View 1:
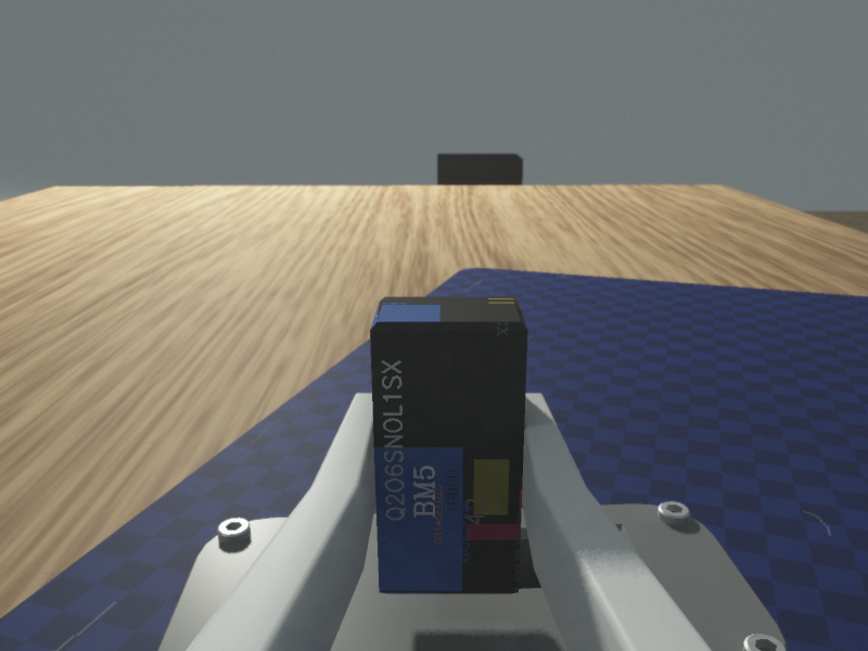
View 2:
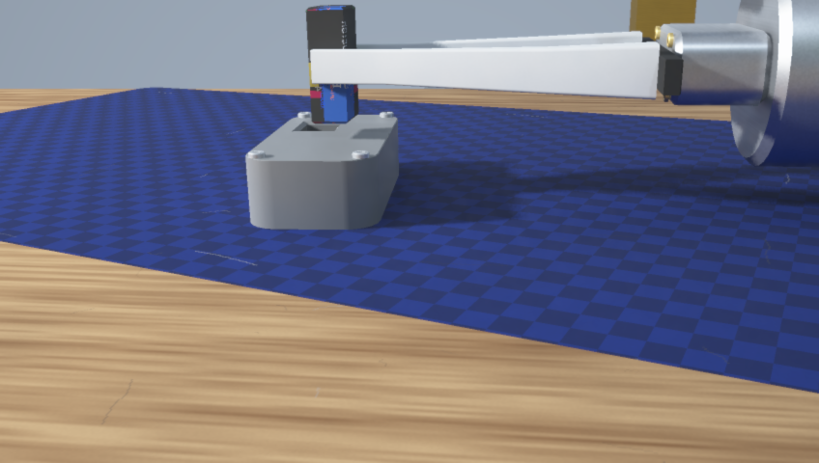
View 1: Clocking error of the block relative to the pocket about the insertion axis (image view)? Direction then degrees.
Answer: CW 4 deg
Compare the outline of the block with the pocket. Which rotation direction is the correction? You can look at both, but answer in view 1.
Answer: Counterclockwise
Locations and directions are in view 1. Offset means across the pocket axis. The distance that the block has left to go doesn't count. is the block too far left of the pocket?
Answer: yes
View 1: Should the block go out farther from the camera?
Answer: Yes
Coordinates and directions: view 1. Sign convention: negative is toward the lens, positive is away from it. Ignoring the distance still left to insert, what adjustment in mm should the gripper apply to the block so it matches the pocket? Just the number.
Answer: 15.4
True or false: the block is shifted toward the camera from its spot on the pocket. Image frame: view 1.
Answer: True
